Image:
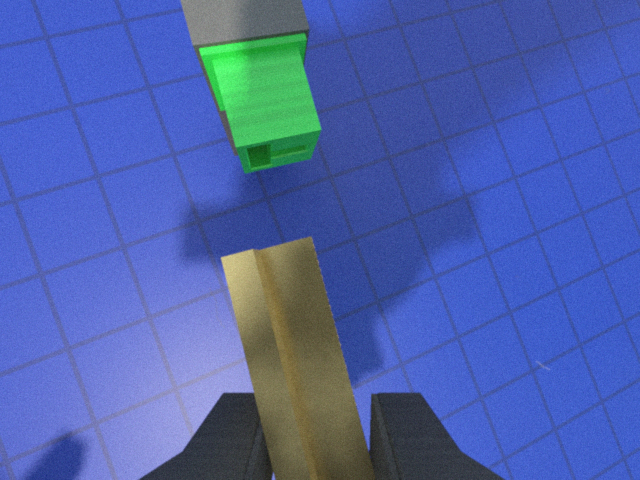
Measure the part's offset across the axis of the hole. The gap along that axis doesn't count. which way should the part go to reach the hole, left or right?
right
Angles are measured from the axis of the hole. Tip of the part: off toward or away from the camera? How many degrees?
Away, 2°
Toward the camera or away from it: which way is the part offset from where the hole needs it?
Toward
